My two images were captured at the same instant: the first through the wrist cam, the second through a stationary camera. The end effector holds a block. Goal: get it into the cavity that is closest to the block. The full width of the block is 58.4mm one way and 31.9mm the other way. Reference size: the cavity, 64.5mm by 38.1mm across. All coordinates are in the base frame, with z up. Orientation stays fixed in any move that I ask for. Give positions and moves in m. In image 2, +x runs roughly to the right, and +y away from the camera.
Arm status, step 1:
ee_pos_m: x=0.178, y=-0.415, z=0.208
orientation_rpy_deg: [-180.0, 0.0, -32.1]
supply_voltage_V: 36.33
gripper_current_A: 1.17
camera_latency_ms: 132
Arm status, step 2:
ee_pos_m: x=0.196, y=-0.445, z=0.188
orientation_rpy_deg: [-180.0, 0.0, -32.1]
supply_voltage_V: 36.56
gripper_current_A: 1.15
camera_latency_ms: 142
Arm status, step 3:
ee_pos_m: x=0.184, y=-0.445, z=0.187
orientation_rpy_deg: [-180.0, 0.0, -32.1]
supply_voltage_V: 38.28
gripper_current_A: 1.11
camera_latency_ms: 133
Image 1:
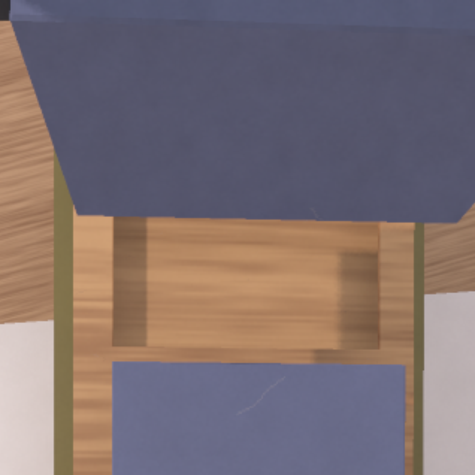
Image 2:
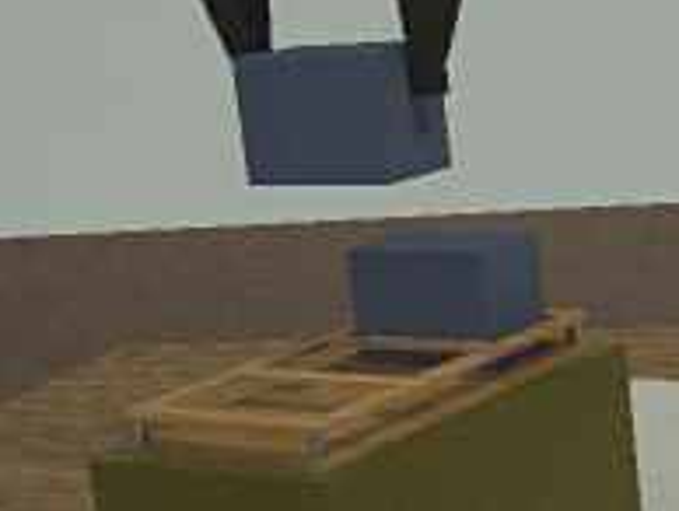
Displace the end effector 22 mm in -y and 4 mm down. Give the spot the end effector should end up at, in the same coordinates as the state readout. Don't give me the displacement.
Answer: x=0.184, y=-0.467, z=0.183
